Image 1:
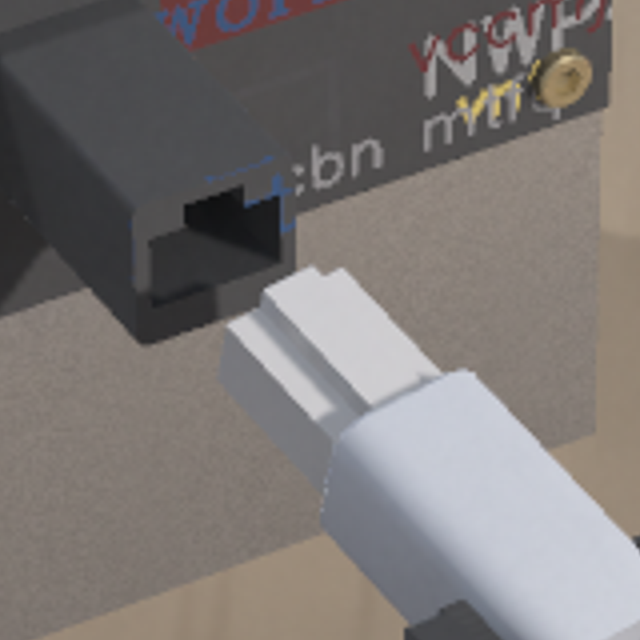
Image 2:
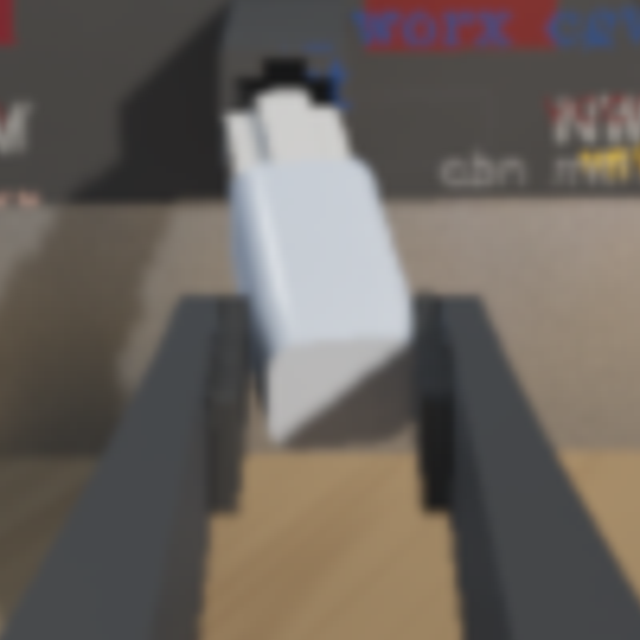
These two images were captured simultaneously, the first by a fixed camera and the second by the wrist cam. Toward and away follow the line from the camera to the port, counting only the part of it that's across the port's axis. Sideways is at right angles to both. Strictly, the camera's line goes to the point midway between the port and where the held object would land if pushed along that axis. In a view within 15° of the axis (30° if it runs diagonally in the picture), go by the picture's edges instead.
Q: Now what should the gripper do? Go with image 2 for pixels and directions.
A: Swing the grasped connector's rear end 10° left and 13° toward the camera, pivoting on its tip. Then guide it straight in.
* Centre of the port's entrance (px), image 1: (215, 251)
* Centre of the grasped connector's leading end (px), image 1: (277, 321)
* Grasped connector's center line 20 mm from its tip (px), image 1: (432, 488)
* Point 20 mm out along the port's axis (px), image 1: (338, 384)
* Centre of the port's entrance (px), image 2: (285, 106)
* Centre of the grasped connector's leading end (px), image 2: (281, 136)
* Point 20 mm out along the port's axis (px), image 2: (280, 165)
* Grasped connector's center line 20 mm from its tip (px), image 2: (306, 244)
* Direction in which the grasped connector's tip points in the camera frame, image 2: [-0.15, -0.49, 0.86]
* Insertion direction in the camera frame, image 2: [0.00, -0.28, 0.96]
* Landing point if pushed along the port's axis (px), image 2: (283, 106)
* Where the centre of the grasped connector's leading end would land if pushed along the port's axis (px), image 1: (213, 252)

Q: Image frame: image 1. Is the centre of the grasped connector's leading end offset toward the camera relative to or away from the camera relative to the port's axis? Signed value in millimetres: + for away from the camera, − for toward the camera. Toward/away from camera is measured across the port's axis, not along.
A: 0

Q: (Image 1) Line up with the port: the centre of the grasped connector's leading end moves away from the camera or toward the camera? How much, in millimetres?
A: 0 mm
